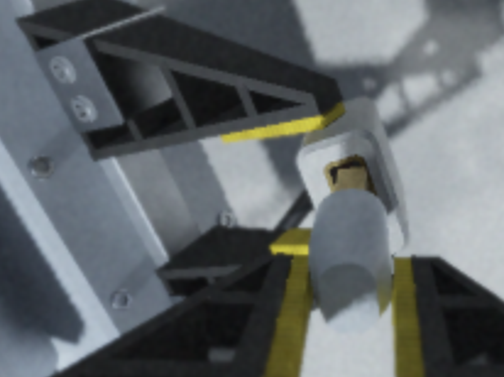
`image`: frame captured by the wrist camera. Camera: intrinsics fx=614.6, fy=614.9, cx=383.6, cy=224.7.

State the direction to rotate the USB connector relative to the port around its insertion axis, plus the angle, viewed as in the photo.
counterclockwise, 12°

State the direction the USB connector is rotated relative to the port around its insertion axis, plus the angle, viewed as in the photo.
clockwise, 12°

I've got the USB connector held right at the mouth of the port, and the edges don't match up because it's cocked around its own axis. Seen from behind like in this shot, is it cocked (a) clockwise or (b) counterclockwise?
a

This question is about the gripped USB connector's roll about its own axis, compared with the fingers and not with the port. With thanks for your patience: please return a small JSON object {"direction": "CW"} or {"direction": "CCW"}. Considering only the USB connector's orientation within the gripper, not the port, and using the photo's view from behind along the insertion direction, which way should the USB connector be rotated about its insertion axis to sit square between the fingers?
{"direction": "CW"}
